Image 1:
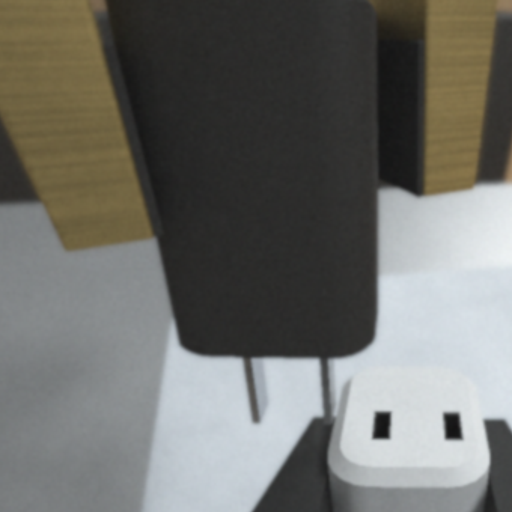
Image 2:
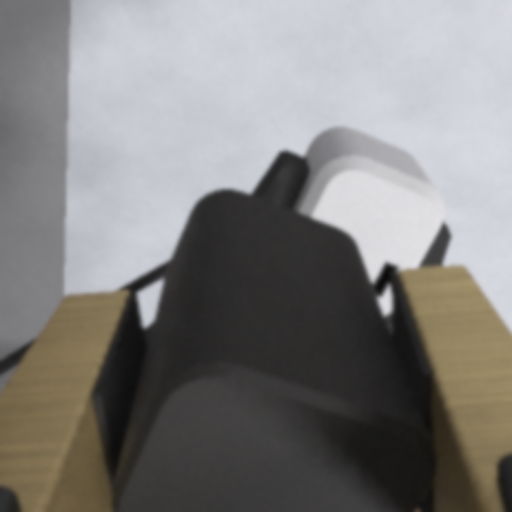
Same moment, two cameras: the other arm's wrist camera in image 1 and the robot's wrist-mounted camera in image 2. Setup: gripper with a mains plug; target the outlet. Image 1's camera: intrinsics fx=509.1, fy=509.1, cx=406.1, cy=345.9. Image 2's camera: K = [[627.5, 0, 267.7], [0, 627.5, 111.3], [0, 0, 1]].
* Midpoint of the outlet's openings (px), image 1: (417, 425)
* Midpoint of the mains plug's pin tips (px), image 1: (295, 415)
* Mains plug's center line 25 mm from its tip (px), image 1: (282, 287)
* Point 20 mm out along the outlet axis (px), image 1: (419, 327)
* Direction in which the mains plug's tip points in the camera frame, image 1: [-0.02, 0.88, 0.47]
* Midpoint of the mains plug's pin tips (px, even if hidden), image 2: (259, 221)
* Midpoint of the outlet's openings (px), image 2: (355, 268)
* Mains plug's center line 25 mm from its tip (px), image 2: (263, 289)
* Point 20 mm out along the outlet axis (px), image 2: (372, 329)
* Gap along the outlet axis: 0 mm
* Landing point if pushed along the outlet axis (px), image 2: (259, 220)
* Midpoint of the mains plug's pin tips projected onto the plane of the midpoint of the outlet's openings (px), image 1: (295, 416)
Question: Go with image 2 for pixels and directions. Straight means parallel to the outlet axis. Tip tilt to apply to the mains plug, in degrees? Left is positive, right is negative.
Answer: -2°
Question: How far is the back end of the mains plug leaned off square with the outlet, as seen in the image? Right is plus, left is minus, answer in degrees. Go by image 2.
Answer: 2°
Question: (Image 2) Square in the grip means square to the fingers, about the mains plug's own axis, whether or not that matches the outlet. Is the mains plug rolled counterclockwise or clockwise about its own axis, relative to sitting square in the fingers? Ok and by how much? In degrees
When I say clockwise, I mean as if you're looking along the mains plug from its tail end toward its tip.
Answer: 28° clockwise
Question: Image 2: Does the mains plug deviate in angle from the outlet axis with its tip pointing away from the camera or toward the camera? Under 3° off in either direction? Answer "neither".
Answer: neither
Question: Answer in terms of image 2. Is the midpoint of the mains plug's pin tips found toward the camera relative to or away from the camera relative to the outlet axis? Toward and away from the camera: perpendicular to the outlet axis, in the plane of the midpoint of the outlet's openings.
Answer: Toward
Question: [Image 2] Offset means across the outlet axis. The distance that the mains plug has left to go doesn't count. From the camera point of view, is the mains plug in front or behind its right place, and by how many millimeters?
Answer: In front, 14 mm
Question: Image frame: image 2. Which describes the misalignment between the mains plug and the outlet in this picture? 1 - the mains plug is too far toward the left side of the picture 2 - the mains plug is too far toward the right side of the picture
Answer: 1
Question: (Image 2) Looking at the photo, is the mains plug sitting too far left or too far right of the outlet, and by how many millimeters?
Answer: Too far left, 18 mm
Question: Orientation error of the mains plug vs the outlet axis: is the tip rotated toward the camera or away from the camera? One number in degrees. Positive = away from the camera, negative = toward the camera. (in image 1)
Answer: -2
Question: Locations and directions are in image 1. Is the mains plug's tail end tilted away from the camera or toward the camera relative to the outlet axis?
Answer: Away
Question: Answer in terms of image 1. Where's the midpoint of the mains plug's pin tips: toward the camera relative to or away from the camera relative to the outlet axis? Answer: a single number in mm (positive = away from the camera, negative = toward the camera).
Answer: +5
